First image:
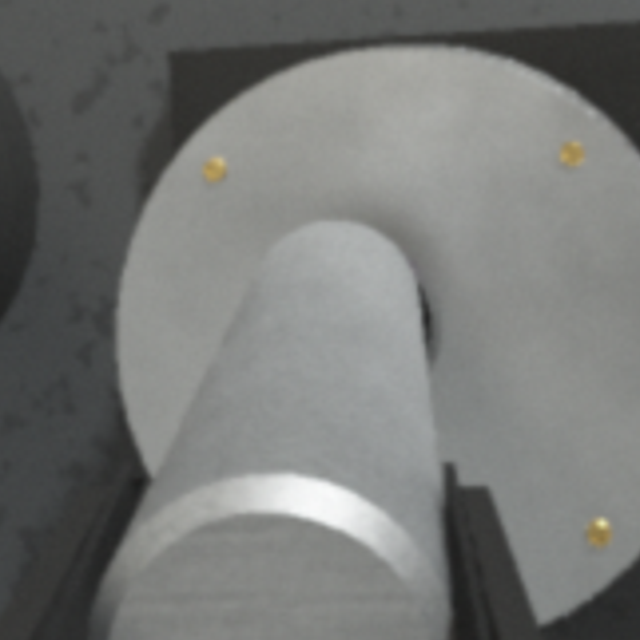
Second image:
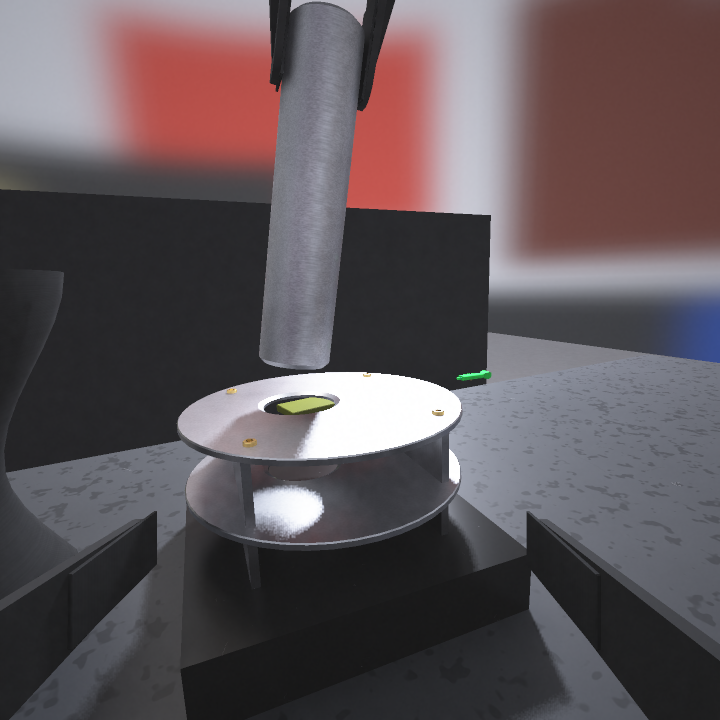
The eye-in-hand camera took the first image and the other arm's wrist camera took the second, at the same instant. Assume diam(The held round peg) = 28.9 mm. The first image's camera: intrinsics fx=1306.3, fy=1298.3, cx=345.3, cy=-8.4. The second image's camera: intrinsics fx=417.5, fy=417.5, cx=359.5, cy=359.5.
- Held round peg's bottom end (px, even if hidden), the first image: (335, 302)
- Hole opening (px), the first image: (352, 323)
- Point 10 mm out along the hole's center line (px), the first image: (341, 336)
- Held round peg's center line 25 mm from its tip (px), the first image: (328, 338)
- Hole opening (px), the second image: (299, 402)
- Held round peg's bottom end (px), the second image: (294, 363)
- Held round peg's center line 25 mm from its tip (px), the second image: (299, 303)
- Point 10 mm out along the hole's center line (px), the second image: (298, 378)
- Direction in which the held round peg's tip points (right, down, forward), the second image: [-0.12, 0.98, 0.16]
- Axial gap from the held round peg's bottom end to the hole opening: 14.9 mm
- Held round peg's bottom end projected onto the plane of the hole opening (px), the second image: (296, 397)
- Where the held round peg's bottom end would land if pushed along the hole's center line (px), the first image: (350, 285)
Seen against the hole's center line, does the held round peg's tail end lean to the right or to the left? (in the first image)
Right
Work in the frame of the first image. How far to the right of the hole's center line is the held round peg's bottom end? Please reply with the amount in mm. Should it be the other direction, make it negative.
-0.2
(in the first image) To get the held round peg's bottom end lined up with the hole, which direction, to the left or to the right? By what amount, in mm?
0.2 mm right
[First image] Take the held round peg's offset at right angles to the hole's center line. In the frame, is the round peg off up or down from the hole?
up
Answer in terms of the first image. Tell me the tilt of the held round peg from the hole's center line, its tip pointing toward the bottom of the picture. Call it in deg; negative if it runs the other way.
-1
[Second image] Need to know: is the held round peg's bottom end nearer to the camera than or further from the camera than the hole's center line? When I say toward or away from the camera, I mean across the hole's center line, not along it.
Further
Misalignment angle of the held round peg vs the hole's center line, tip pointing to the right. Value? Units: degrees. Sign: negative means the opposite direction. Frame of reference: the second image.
-9
